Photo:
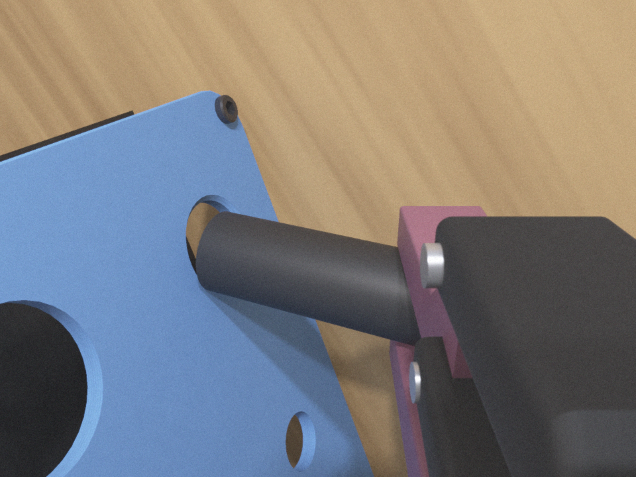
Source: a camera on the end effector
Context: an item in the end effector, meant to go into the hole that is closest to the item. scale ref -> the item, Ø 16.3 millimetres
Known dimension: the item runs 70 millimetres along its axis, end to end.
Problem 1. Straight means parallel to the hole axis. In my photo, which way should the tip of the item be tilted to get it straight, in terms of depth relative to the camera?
Away from the camera
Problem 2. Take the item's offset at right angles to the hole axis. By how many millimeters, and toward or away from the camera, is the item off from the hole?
4.7 mm toward the camera.
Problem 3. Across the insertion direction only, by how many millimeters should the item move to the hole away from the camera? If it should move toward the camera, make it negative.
+4.7 mm
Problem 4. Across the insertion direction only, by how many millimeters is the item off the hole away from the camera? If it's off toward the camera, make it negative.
-4.7 mm
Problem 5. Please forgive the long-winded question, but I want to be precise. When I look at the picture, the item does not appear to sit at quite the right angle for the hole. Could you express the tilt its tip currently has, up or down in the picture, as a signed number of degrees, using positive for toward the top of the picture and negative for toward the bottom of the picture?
+21°
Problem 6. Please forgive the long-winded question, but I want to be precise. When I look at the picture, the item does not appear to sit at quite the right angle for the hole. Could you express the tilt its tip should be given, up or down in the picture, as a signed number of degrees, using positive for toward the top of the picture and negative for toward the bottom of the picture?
-21°
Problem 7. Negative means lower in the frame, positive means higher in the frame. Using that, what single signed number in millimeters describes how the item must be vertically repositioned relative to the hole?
+1.4 mm
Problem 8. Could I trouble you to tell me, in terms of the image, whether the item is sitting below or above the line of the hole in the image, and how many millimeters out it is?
Below, 1.4 mm
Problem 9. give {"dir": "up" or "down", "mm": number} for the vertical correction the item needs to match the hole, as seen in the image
{"dir": "up", "mm": 1.4}
